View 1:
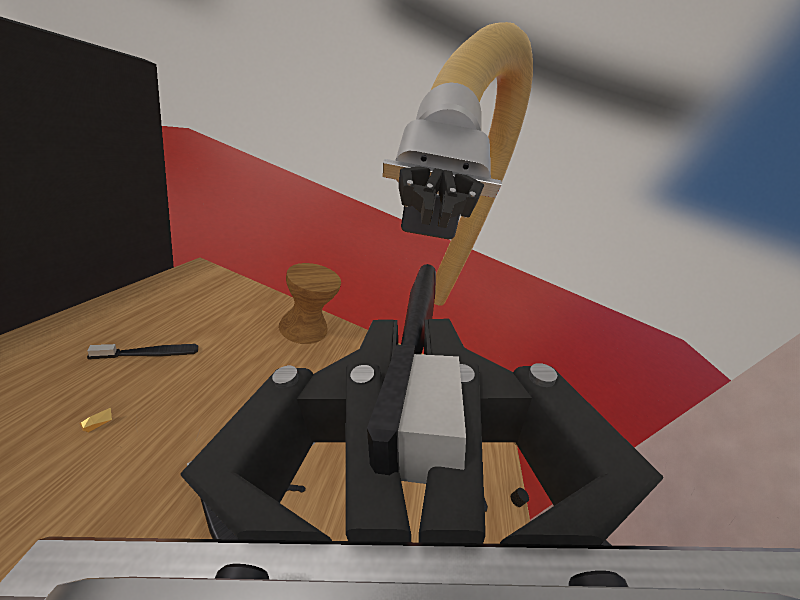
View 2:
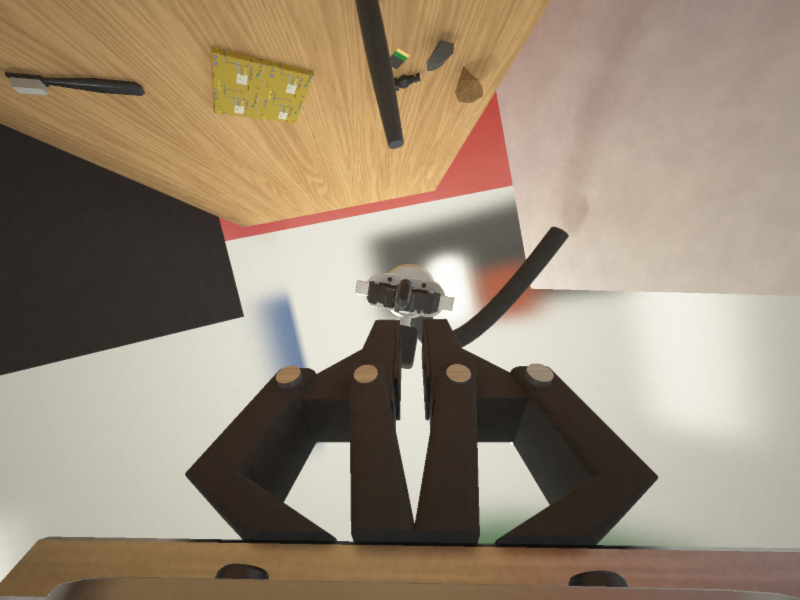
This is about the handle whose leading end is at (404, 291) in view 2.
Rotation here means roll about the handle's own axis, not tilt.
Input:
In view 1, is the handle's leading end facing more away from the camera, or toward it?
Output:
away
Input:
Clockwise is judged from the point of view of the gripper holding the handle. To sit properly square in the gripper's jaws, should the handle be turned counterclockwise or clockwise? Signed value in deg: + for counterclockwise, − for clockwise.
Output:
0.2
